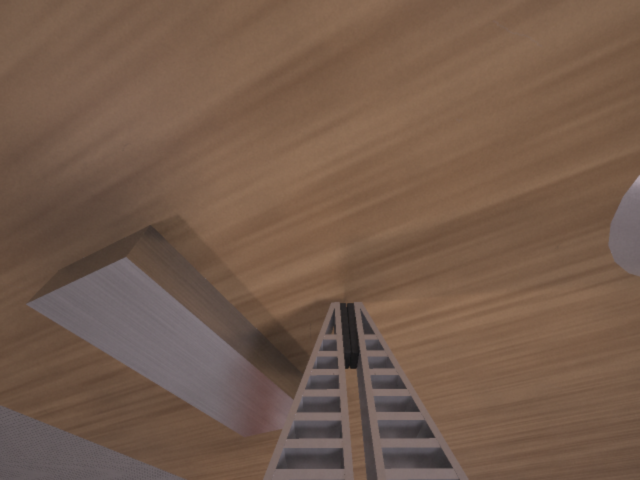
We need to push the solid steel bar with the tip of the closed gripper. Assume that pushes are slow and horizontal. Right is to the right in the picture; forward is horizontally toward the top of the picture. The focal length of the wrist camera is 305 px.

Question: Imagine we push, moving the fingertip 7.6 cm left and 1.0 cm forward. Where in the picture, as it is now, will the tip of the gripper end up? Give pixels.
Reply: (133, 293)

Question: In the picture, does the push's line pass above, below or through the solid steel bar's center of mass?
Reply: Above it

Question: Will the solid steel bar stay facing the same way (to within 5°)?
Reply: No.

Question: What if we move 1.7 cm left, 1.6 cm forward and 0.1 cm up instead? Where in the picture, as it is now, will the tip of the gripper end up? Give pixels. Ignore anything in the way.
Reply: (298, 283)

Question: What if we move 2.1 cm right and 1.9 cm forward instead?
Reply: (412, 274)

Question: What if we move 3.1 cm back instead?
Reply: (342, 356)
